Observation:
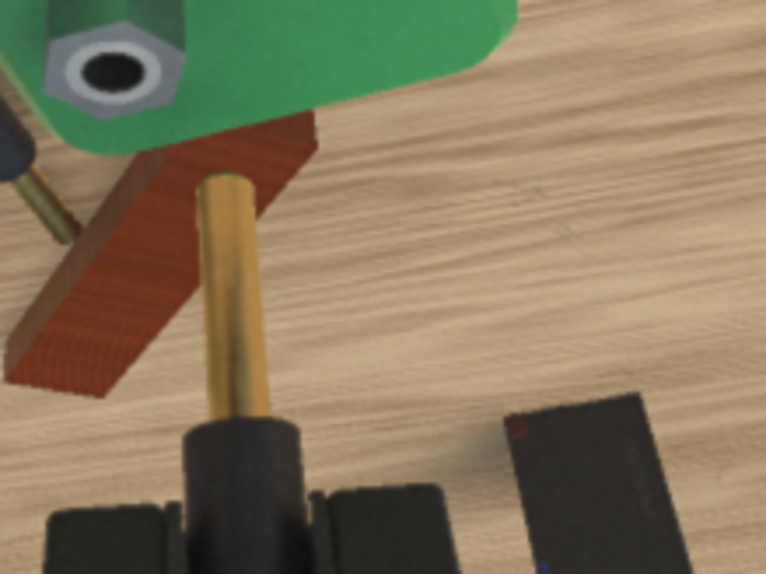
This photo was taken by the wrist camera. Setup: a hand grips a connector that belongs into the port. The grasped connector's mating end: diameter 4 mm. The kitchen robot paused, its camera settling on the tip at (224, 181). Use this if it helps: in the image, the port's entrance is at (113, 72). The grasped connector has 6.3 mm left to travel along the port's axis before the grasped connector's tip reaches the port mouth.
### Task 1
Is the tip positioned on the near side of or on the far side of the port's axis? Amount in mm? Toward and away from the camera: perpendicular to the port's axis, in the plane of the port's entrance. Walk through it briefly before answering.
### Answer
Tip at (224, 181), port at (113, 72)
Gap along the axis ≈ 6.3 mm
Pushed straight in, it lands at (219, 111)
Its miss has a component of 42.9 px to the far side
Scale that way ≈ 8.79 px/mm
Offset = 42.9 / 8.79 = 4.9 mm
Answer: far side, 4.9 mm
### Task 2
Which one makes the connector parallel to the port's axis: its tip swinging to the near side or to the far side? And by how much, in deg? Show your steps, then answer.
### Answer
If it were straight, the connector would be seen about 54° from end-on
It's seen about 62° from end-on
Its back end leans 62 - 54 = 8° to the far side, so its tip points to the near side
Answer: far side, 8°
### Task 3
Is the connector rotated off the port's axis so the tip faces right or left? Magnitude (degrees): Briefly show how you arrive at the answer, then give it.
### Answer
Tip at (224, 181)
20 mm back along its center line: (243, 468)
If it were straight, that would be at (242, 453)
The difference has a component of 1.5 px right
At about 16.35 px/mm, that's 1.5 / 16.35 = 0.1 mm
Its back end leans asin(0.1 / 20) = 0° that way
Answer: 0°
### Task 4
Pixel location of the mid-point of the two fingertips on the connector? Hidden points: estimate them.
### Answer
(248, 551)
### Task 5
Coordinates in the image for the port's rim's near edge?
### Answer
(111, 51)
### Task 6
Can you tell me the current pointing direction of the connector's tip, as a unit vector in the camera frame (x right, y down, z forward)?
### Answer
[-0.06, -0.81, 0.58]
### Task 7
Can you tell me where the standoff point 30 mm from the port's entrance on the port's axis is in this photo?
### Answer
(112, 485)
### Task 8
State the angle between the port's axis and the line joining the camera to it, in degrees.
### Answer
50°
